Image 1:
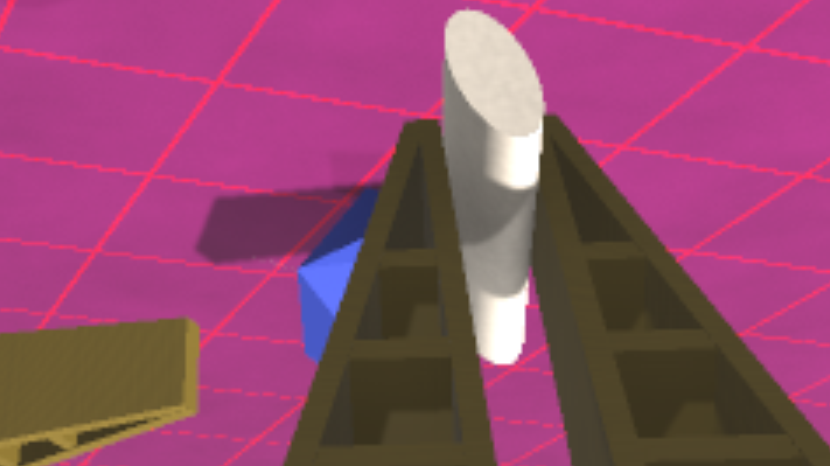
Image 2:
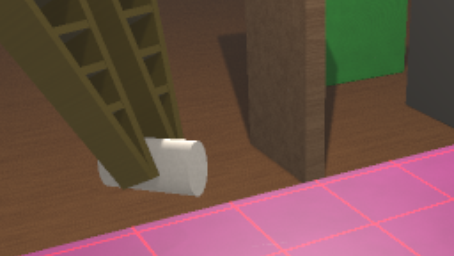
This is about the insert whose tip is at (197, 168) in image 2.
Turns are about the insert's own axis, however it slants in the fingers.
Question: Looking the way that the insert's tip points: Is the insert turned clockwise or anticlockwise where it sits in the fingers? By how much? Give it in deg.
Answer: anticlockwise, 15°
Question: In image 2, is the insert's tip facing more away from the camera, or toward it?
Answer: toward
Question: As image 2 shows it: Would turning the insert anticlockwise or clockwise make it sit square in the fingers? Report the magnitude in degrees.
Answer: anticlockwise, 15°
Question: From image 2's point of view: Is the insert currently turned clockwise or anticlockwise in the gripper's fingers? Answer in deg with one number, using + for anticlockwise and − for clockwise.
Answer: -15
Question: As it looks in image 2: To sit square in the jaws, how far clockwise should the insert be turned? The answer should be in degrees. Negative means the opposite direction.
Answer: -15
